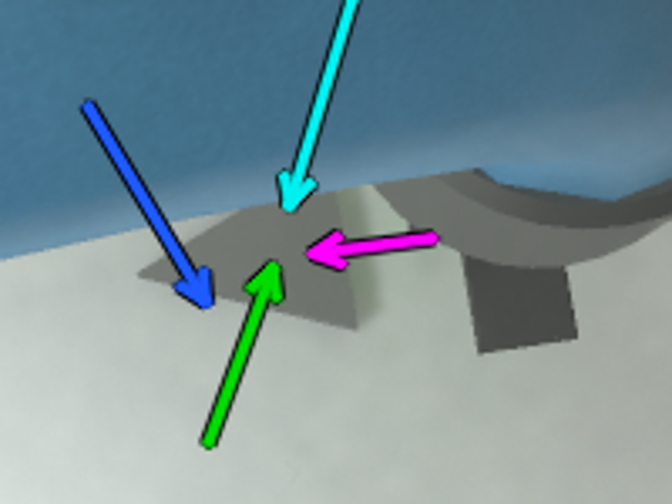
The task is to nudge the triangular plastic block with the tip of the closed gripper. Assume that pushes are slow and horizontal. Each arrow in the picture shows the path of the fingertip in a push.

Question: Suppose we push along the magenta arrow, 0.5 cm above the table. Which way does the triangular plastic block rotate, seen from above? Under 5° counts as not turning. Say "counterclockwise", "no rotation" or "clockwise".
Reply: no rotation
